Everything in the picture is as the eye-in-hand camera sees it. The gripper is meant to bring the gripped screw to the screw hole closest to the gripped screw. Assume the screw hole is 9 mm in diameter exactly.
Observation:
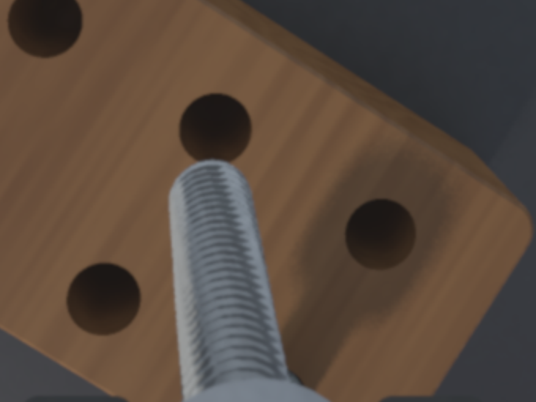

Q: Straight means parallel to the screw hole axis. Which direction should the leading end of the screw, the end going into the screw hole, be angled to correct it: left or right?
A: right

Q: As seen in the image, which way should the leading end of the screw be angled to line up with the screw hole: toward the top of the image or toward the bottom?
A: bottom
